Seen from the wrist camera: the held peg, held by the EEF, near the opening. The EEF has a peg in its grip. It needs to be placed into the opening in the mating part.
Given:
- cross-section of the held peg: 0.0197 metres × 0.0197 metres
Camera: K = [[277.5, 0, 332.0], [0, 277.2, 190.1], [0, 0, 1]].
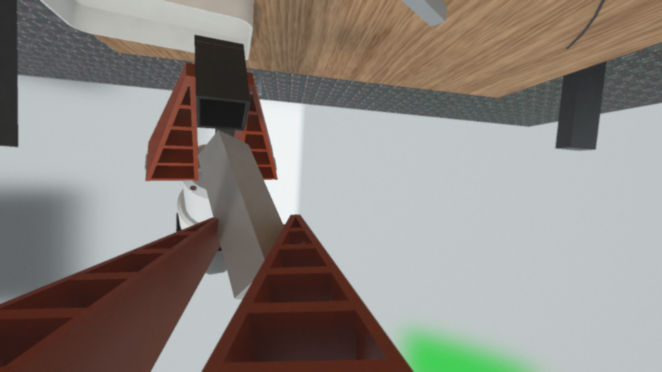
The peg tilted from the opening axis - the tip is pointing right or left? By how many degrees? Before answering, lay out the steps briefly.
Tip at (223, 149)
50 mm back along its center line: (246, 215)
If it were straight, that would be at (228, 234)
The difference has a component of 18.0 px right
At about 2.19 px/mm, that's 18.0 / 2.19 = 8.2 mm
Its rear end leans asin(8.2 / 50) = 9° that way, so its tip points left
=> Left, 9 deg
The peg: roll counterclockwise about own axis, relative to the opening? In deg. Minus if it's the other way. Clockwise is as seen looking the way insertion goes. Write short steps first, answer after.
Across its tip, its midline runs from (214, 160) to (232, 137)
Matched to the opening, that would run from (223, 161) to (223, 135)
So it's rolled about 33° clockwise
=> -33
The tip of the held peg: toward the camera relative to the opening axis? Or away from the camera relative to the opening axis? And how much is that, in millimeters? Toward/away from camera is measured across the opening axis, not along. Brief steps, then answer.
Tip at (223, 149), opening at (222, 115)
Gap along the axis ≈ 15.0 mm
Pushed straight in, it lands at (222, 127)
Its miss has a component of 11.9 px away from the camera
Scale that way ≈ 1.1 px/mm
Offset = 11.9 / 1.1 = 10.8 mm
=> Away, 10.8 mm
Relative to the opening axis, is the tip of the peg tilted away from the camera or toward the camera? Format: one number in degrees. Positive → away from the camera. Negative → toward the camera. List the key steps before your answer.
If it were straight, the peg would be seen about 58° from end-on
It's seen about 39° from end-on
Its rear end leans 58 - 39 = 19° toward the camera, so its tip points away from the camera
=> 19
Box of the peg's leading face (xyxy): [199, 130, 246, 165]
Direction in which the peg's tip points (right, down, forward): [-0.44, -0.70, 0.57]
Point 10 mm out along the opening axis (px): (223, 130)
